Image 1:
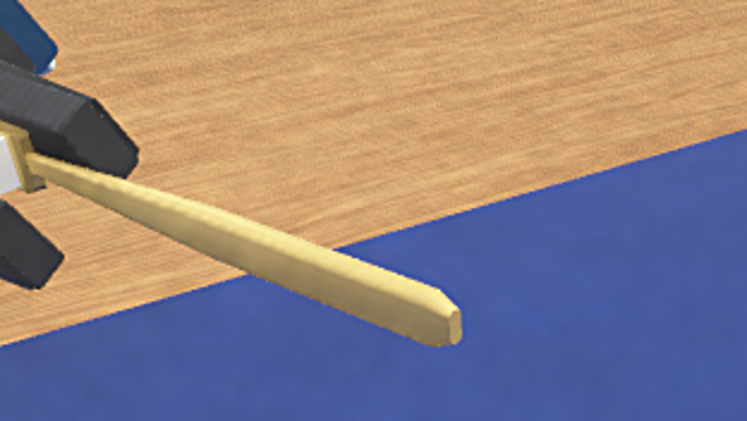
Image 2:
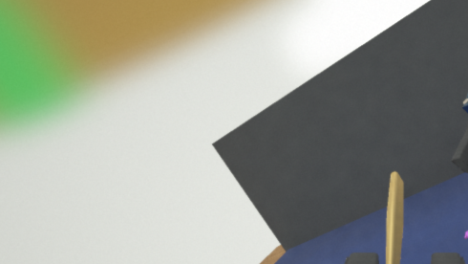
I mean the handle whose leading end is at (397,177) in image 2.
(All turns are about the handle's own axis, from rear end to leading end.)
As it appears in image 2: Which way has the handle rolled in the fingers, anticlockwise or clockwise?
anticlockwise
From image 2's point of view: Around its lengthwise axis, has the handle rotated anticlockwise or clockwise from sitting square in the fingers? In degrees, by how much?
29° anticlockwise
